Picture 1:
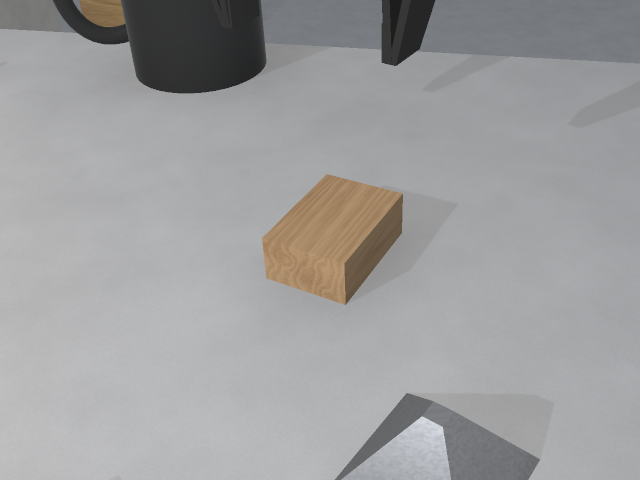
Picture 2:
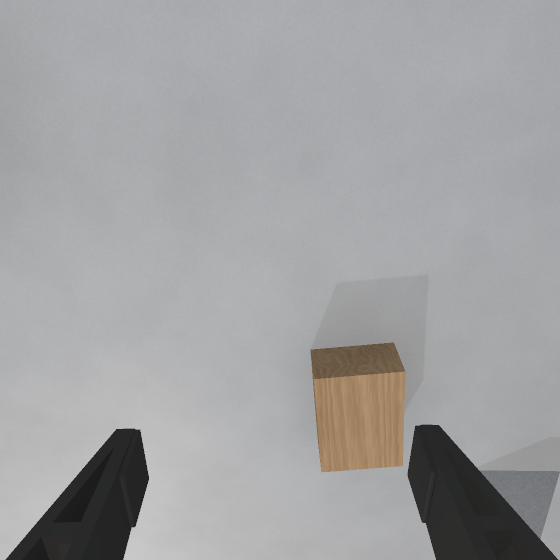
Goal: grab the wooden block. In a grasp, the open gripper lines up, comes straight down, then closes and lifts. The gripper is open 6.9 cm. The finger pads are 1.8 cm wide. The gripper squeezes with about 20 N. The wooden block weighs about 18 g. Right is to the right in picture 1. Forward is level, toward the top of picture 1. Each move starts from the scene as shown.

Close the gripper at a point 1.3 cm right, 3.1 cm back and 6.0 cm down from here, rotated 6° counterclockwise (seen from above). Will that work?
Yes.

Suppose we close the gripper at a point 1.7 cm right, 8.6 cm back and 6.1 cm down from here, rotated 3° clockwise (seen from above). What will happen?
A finger hits the wooden block on the way in.

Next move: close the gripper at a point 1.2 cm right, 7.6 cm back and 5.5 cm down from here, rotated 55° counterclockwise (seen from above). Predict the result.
A finger catches its edge, and pushes it aside.

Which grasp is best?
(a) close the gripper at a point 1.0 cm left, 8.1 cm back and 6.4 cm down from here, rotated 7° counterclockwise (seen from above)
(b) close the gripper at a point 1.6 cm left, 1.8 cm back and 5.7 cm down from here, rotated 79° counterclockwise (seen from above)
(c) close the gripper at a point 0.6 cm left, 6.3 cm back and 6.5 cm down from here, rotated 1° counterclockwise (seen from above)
(c)

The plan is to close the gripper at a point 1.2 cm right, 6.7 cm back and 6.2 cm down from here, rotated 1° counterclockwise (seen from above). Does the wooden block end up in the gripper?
Yes

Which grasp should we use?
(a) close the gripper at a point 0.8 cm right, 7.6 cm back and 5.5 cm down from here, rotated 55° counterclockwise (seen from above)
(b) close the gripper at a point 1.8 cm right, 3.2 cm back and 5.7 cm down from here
(b)
